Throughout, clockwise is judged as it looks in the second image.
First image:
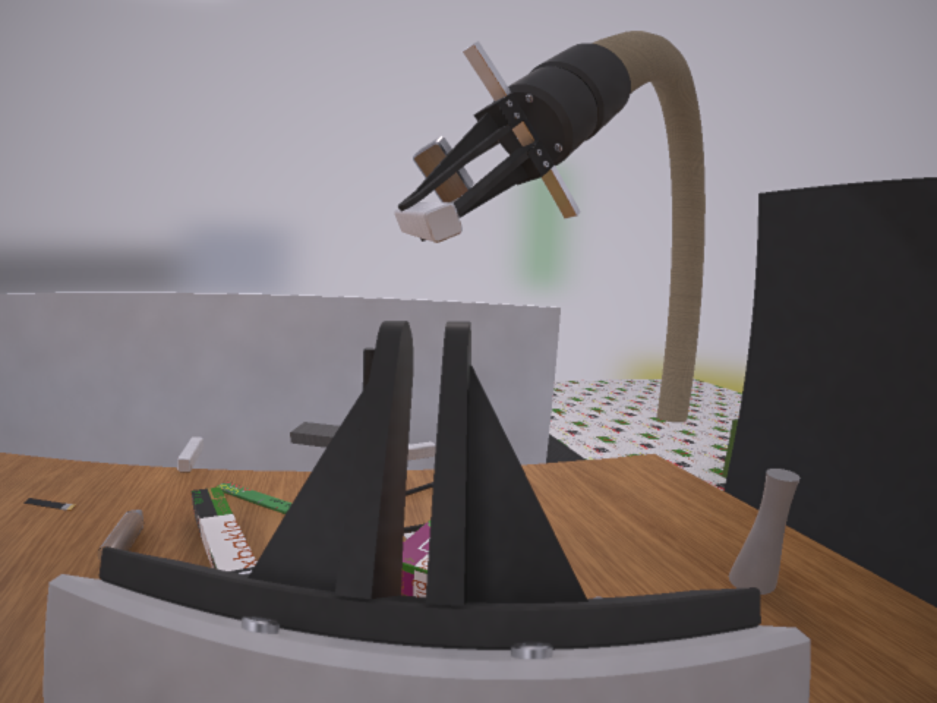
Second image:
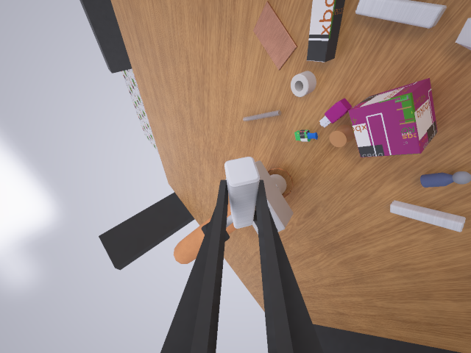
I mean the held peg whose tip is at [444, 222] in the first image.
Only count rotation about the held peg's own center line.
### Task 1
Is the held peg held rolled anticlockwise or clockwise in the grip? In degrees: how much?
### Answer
14° anticlockwise
